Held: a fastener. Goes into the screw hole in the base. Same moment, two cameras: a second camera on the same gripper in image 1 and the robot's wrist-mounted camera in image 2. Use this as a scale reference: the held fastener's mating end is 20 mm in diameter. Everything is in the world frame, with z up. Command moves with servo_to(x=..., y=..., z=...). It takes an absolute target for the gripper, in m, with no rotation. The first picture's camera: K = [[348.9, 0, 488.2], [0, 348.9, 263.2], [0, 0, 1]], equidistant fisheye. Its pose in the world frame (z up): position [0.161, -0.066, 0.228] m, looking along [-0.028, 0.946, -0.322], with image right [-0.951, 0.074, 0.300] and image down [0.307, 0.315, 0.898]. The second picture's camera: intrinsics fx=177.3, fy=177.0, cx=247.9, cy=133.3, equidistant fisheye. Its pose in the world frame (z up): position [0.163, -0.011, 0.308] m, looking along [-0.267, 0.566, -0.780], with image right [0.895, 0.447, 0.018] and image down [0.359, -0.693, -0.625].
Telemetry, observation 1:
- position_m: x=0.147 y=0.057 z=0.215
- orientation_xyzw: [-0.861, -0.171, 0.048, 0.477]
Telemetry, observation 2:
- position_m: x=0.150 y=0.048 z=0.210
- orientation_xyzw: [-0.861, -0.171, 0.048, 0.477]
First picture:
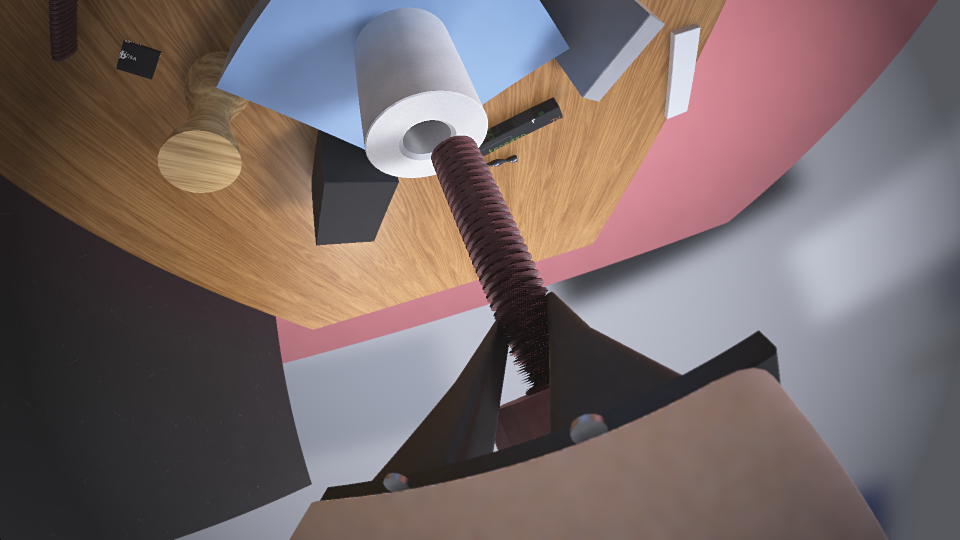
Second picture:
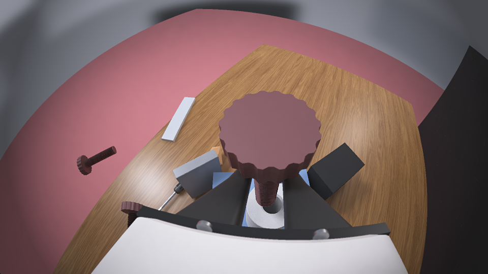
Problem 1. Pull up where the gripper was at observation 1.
x=0.147 y=0.057 z=0.215
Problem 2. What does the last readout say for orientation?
[-0.861, -0.171, 0.048, 0.477]
